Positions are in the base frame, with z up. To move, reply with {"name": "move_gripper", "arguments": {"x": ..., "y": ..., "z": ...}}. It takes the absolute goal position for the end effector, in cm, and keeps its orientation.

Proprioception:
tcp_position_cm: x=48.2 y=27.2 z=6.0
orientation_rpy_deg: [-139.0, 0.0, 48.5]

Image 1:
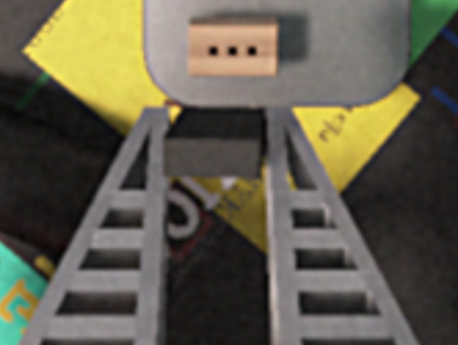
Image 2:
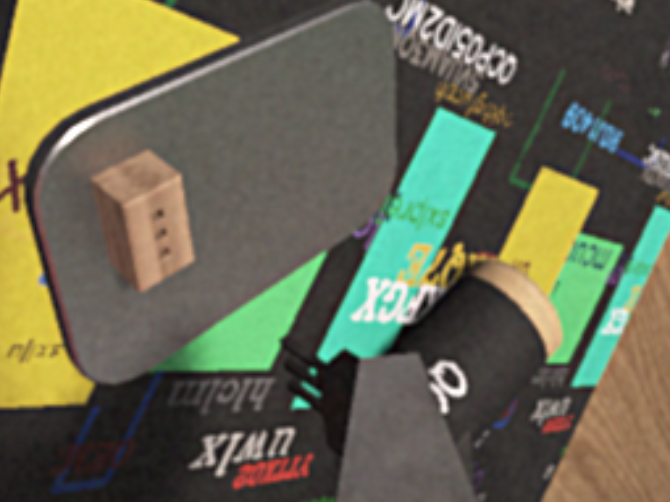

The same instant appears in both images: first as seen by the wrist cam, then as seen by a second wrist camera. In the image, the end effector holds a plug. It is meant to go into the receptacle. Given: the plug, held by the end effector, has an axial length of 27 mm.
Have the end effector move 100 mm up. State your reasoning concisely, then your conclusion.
Now at x=48.2 y=27.2 z=6.0
Move by x=0.0 y=0.0 z=10.0
x: 48.2 + 0.0 = 48.2
y: 27.2 + 0.0 = 27.2
z: 6.0 + 10.0 = 16.0
=> {"name": "move_gripper", "arguments": {"x": 48.2, "y": 27.2, "z": 16.0}}

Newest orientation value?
[-139.0, 0.0, 48.5]
